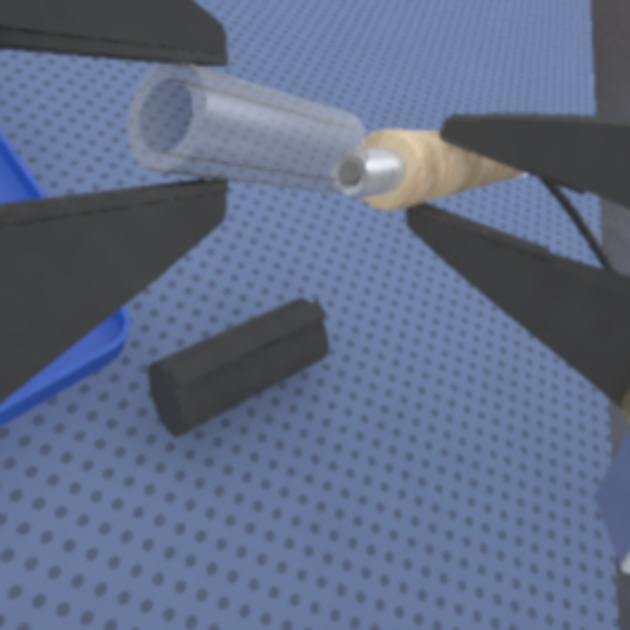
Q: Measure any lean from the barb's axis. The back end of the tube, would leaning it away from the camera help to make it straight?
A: No
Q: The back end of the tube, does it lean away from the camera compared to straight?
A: Yes
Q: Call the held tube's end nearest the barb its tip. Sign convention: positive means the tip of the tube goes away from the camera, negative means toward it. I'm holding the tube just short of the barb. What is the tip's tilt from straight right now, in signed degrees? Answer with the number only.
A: -8
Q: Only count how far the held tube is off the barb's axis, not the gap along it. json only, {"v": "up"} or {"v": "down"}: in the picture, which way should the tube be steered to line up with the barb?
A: {"v": "down"}
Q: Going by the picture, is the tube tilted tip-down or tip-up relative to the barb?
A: tip-down
